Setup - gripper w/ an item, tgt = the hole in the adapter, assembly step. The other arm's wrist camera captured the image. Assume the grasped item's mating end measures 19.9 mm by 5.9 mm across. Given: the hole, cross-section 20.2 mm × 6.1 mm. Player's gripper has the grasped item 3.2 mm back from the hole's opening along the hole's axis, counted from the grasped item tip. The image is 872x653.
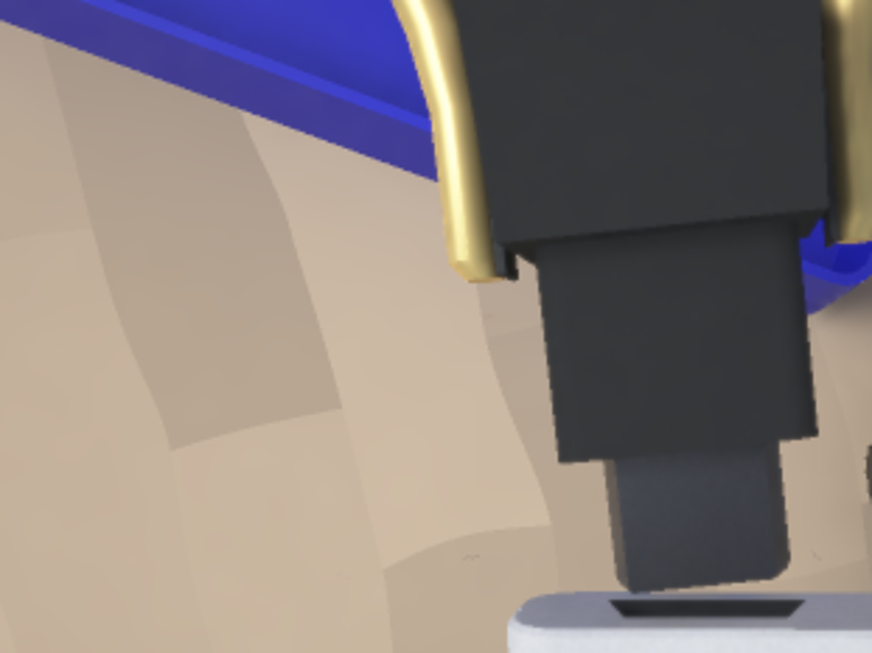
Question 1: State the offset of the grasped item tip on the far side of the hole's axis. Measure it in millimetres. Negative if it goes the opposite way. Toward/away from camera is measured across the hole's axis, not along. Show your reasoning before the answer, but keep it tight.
Tip at (704,581), hole at (706,608)
Gap along the axis ≈ 3.2 mm
Pushed straight in, it lands at (704,610)
Its miss has a component of 1.4 px towards the camera
Scale that way ≈ 2.24 px/mm
Offset = 1.4 / 2.24 = 0.6 mm
Final answer: -0.6
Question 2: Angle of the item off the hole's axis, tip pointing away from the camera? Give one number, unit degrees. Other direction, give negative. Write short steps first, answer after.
If it were straight, the item would be seen about 77° from end-on
It's seen about 79° from end-on
Its back end leans 79 - 77 = 2° away from the camera, so its tip points towards the camera
Final answer: -2
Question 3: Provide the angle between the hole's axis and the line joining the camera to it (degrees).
76 deg
